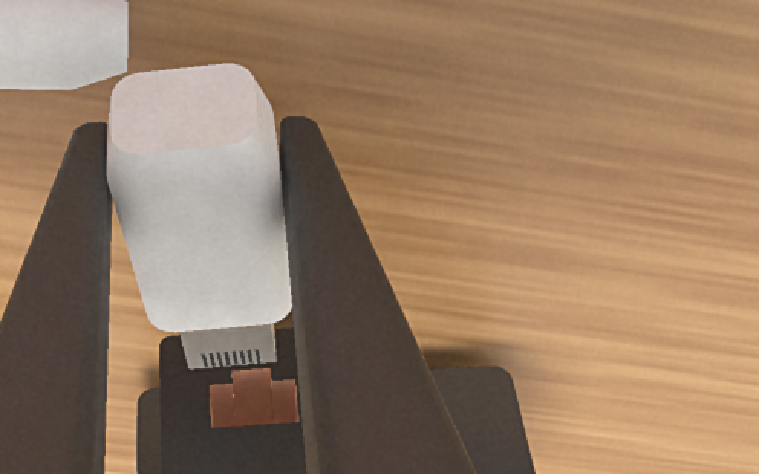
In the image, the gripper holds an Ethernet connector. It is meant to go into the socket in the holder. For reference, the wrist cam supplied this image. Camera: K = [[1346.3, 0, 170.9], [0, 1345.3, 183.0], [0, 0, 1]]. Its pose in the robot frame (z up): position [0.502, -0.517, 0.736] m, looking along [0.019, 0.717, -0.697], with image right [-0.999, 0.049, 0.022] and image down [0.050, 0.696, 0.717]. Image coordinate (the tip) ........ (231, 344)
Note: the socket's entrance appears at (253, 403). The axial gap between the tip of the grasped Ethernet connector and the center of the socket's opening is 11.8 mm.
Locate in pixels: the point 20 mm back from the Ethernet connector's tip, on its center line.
(214, 262)
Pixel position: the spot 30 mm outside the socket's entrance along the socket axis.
(244, 262)
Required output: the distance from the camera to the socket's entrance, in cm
19.0 cm
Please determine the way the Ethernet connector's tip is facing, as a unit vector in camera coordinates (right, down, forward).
[0.14, 0.59, 0.79]
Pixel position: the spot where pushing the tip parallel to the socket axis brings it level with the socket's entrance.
(235, 396)
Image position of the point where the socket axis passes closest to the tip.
(250, 351)
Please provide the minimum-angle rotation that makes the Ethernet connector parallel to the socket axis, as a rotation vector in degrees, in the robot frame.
[7, 0, -4]
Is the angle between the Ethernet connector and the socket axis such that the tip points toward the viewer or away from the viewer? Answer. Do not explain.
Away
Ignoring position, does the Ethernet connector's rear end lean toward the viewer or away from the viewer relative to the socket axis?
Toward
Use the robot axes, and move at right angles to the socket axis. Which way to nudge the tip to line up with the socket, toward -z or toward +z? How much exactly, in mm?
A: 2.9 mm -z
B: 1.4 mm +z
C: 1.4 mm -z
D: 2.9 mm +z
B
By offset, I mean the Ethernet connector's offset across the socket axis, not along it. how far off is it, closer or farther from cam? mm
farther, 1.4 mm
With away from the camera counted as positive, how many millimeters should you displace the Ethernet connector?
-1.4 mm
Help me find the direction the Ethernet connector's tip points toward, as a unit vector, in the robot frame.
[-0.09, 0.99, -0.12]
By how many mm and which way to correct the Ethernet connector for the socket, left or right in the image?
2.4 mm right
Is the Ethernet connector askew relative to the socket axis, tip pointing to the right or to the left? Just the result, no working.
Right
